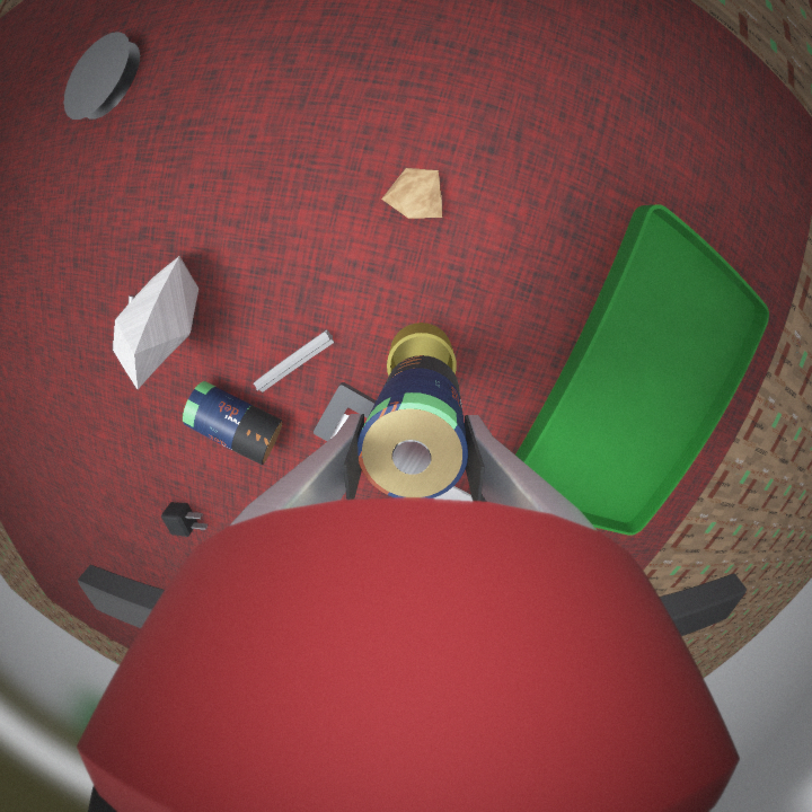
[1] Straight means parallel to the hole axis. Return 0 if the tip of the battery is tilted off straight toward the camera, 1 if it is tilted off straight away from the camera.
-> 1
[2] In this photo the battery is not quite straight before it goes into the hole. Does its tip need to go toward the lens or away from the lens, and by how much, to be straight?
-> Toward the lens, 5.1°
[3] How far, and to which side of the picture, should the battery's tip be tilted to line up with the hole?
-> 3.5° to the left
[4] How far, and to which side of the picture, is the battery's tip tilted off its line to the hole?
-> 3.5° to the right
